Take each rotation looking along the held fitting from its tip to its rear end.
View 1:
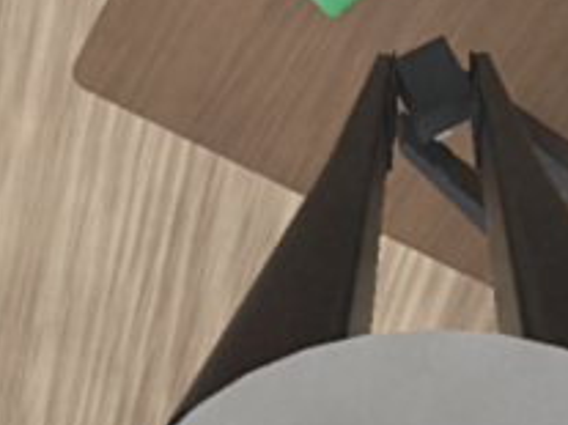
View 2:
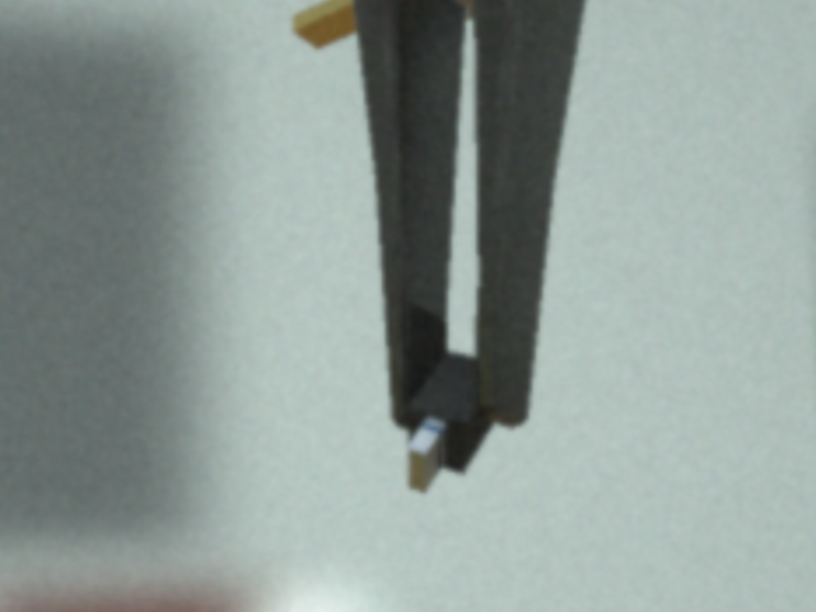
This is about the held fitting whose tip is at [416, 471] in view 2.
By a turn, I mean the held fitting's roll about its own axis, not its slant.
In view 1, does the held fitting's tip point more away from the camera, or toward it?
Away
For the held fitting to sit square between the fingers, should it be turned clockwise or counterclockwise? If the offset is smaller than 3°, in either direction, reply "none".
Counterclockwise
